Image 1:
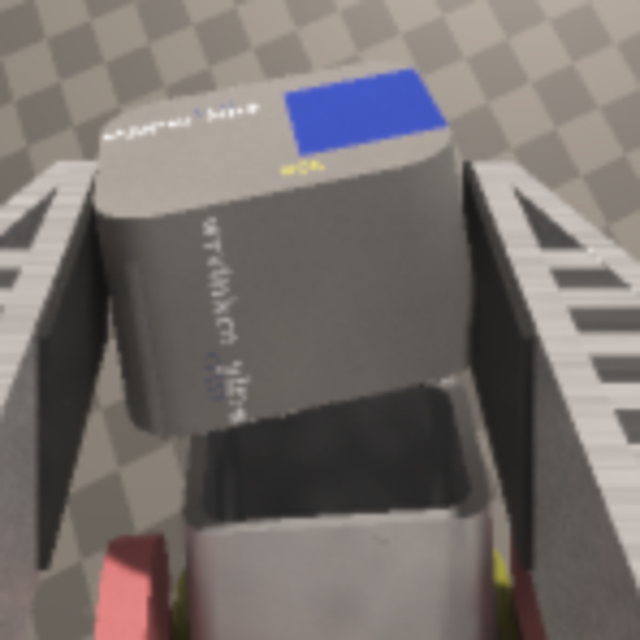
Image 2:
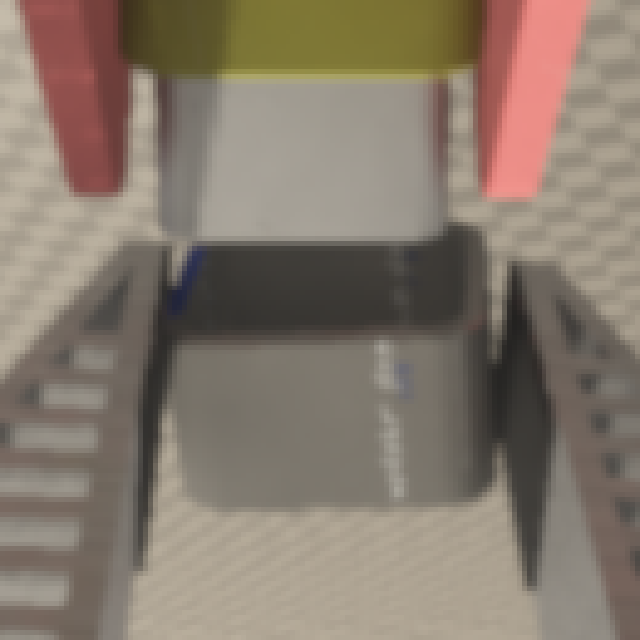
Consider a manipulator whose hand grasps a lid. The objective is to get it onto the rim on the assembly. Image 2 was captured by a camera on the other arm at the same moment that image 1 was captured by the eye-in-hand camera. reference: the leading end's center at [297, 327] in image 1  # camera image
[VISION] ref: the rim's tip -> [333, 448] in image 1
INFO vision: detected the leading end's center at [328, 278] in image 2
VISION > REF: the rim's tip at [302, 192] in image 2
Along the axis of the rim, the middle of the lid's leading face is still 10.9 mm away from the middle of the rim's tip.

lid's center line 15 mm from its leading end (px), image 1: [274, 179]
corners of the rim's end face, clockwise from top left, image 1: [196, 391], [462, 374], [496, 516], [179, 535]
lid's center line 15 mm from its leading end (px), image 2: [340, 400]
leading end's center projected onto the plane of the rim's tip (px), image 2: [329, 184]
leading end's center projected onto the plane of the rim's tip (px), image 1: [304, 437]
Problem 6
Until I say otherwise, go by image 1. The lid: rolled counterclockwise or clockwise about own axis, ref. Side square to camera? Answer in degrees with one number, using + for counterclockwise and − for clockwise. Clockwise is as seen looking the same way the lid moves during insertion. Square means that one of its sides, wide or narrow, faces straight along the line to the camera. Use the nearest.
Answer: 1
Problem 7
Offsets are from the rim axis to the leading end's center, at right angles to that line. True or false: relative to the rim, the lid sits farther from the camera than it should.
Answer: True
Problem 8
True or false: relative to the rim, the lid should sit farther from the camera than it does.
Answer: False
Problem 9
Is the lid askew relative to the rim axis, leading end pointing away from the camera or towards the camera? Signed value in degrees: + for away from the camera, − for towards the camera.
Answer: 1
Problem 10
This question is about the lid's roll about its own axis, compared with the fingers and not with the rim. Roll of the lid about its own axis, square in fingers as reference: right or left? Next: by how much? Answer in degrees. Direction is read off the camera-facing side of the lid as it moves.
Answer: right, 6°
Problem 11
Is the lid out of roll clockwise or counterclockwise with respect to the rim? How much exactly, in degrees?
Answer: counterclockwise, 6°
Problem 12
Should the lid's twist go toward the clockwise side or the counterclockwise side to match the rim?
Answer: clockwise
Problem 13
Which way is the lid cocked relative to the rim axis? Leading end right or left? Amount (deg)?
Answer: right, 5°
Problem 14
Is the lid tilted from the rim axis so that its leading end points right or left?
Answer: right
